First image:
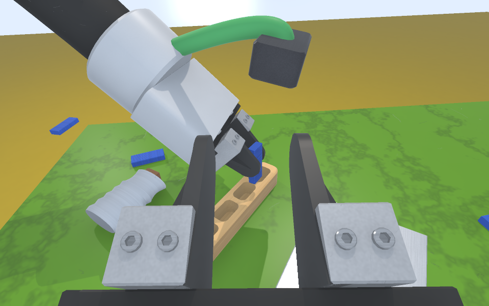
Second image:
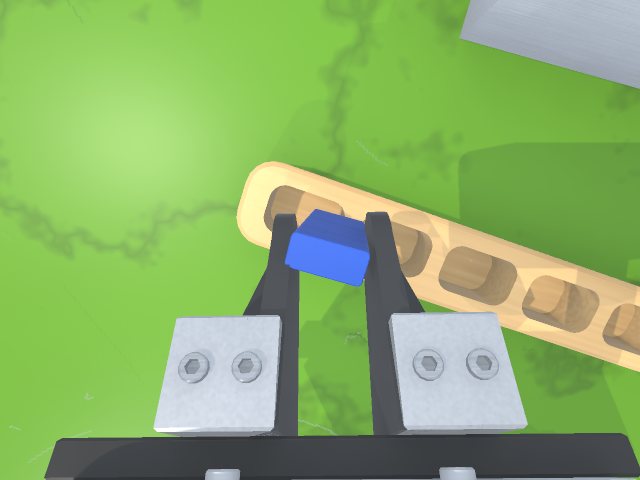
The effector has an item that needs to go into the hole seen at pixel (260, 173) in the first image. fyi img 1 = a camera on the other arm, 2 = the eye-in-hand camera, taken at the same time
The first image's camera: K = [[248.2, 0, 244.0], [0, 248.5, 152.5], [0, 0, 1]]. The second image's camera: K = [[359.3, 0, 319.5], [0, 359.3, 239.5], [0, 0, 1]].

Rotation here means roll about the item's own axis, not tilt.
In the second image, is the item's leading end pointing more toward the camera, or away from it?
away

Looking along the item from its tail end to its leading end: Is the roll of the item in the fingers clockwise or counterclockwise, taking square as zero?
clockwise
